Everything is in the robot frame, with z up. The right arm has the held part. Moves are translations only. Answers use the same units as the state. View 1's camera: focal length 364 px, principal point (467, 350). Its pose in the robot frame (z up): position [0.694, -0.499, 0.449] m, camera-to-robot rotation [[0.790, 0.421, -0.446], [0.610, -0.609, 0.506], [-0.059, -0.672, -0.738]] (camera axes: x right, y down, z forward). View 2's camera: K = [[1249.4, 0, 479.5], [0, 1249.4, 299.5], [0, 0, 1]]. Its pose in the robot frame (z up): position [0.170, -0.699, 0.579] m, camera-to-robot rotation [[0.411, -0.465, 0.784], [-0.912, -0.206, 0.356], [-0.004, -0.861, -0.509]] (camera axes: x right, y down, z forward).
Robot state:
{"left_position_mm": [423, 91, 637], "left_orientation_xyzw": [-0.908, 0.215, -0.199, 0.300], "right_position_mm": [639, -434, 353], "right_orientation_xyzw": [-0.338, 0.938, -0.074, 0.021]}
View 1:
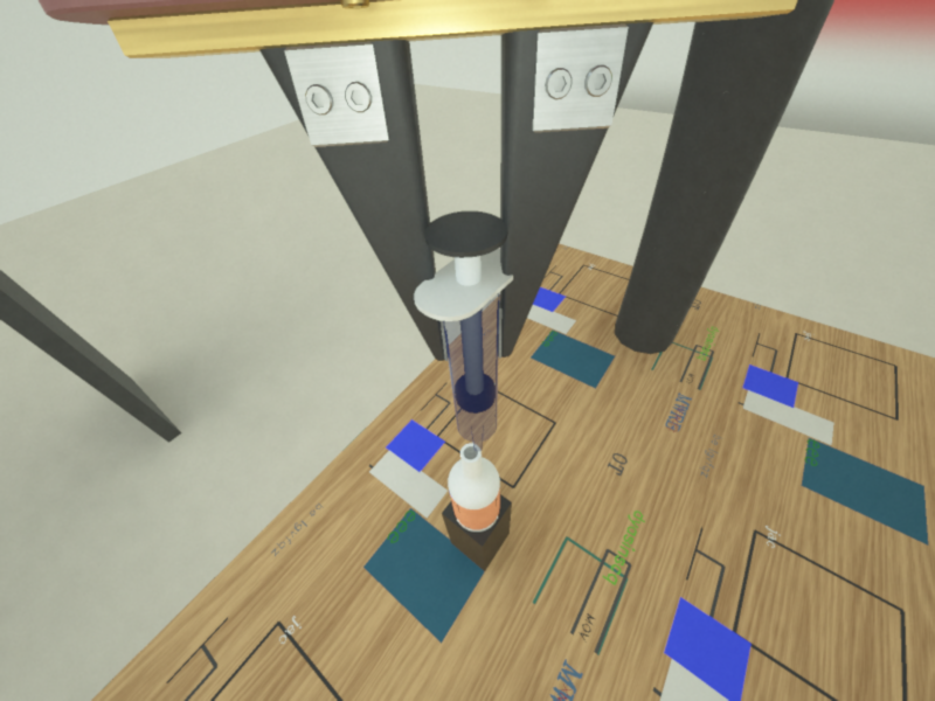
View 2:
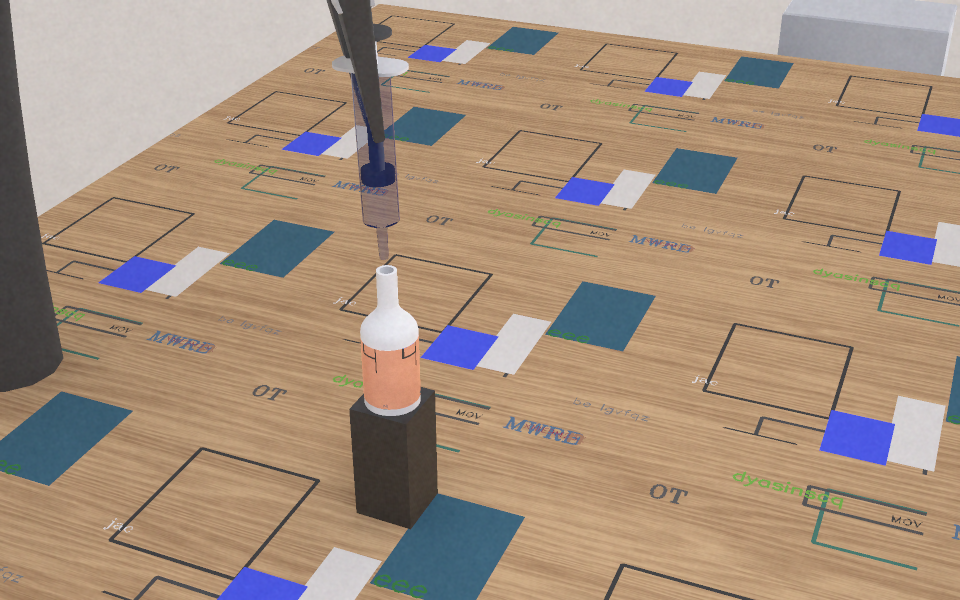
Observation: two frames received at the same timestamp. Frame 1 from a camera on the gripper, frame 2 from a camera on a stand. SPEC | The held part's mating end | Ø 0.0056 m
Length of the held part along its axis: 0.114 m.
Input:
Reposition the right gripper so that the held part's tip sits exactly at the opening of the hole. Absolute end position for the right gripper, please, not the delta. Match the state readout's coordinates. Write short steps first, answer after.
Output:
Now at [639, -434, 353]
Move by [-3, -3, -5]
x: 639 - 3 = 636
y: -434 - 3 = -437
z: 353 - 5 = 348
=> [636, -437, 348]
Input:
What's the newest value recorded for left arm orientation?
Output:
[-0.908, 0.215, -0.199, 0.300]
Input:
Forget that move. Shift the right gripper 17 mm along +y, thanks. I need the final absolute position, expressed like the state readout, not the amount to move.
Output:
[639, -417, 353]
